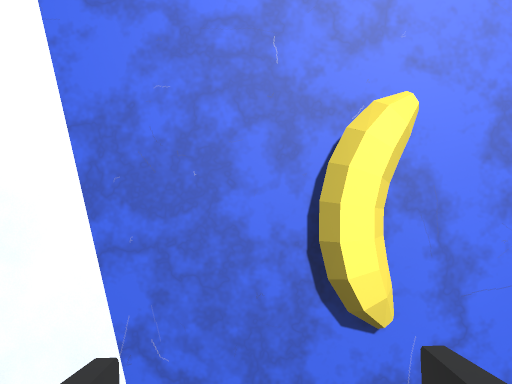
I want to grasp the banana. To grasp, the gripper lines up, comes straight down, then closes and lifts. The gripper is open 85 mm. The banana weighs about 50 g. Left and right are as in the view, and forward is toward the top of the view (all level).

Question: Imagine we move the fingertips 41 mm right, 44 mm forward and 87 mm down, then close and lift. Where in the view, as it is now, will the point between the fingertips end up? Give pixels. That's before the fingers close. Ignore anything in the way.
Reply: (352, 207)

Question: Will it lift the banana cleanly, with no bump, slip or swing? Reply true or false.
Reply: true

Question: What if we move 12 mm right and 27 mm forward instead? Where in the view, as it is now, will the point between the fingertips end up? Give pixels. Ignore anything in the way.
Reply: (313, 279)

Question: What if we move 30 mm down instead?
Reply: (268, 339)

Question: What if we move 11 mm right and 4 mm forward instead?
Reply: (309, 359)
